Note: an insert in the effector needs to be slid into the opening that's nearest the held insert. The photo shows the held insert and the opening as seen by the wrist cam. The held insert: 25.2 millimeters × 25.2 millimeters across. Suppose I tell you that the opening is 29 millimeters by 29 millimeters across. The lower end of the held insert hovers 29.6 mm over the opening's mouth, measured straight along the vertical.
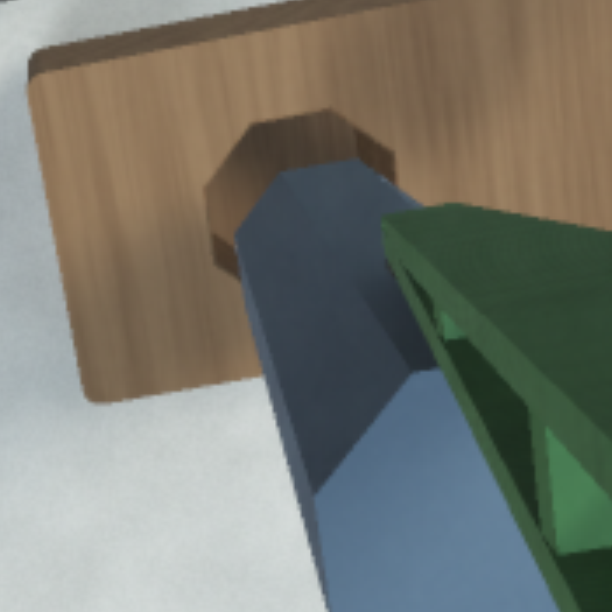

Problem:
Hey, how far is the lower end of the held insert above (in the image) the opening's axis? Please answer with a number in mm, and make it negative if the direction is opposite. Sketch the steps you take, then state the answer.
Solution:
Tip at [331, 255], opening at [303, 209]
Gap along the axis ≈ 29.6 mm
Pushed straight in, it lands at [297, 211]
Its miss has a component of 1.6 px toward the bottom of the picture
Scale that way ≈ 6.37 px/mm
Offset = 1.6 / 6.37 = 0.3 mm
Answer: -0.3
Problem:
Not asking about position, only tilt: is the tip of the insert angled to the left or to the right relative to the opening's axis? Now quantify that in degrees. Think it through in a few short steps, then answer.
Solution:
Tip at [331, 255]
50 mm back along its center line: [380, 331]
If it were straight, that would be at [414, 364]
The difference has a component of 36.1 px to the left
At about 9.4 px/mm, that's 36.1 / 9.4 = 3.8 mm
Its tail end leans asin(3.8 / 50) = 4° that way, so its tip points to the right
Answer: 4 degrees right
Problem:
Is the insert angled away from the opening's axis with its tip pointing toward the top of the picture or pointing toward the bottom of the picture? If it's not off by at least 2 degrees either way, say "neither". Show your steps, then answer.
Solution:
Tip at [331, 255]
50 mm back along its center line: [380, 331]
If it were straight, that would be at [414, 364]
The difference has a component of 32.4 px toward the top of the picture
At about 8.99 px/mm, that's 32.4 / 8.99 = 3.6 mm
Its tail end leans asin(3.6 / 50) = 4° that way, so its tip points toward the bottom of the picture
Answer: down
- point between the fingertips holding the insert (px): [442, 423]
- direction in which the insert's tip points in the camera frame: [0.10, -0.22, 0.97]
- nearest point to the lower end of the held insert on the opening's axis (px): [338, 253]
